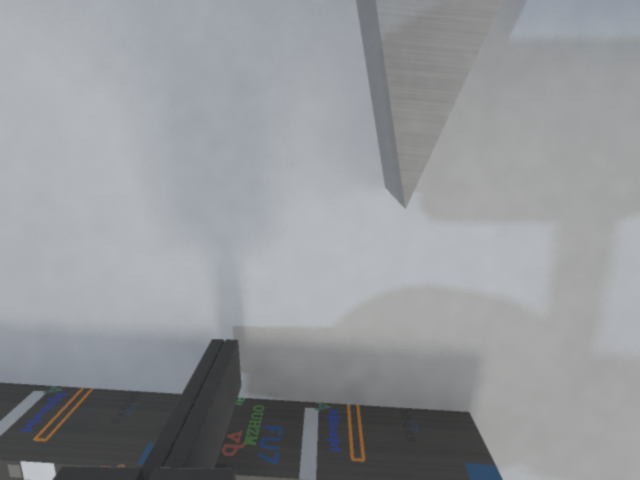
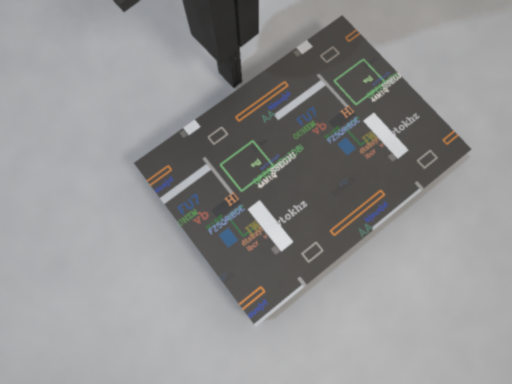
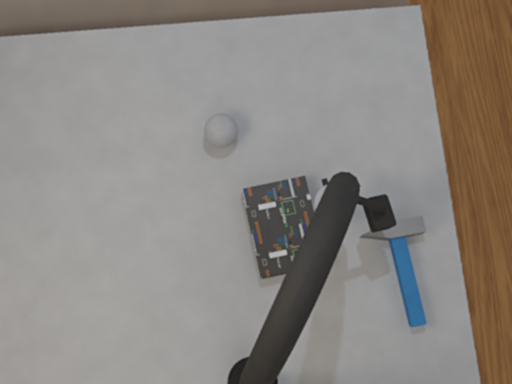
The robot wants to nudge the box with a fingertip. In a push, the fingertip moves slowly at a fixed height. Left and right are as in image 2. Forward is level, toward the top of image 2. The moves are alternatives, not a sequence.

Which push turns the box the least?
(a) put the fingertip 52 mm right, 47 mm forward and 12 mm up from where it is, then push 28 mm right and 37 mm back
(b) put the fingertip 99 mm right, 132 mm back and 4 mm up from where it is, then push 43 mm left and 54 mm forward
(b)

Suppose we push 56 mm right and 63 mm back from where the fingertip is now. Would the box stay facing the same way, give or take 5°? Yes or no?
No

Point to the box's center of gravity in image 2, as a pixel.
(300, 163)

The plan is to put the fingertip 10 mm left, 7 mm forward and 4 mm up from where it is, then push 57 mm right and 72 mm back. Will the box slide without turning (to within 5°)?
Yes

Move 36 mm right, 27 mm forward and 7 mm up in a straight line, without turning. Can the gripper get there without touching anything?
Yes

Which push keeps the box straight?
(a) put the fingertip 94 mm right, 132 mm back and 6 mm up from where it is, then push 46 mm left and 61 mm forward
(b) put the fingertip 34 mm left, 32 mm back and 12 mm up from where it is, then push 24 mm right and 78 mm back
(a)

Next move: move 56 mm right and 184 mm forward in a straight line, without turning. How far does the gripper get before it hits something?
About 172 mm

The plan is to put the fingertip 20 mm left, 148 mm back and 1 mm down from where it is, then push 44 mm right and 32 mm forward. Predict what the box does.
It slides, and turns counterclockwise by about 5° (seen from above).

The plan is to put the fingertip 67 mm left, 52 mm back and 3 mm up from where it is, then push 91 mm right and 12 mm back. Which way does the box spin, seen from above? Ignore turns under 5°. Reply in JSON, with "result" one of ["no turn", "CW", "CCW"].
{"result": "CCW"}

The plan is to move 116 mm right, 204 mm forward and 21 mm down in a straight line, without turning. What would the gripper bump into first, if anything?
The table

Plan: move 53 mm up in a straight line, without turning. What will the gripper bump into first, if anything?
Nothing

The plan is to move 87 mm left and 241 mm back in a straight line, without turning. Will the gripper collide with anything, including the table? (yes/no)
yes

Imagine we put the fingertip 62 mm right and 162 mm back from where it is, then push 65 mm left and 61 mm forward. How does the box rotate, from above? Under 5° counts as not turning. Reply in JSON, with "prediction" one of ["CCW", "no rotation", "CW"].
{"prediction": "CW"}
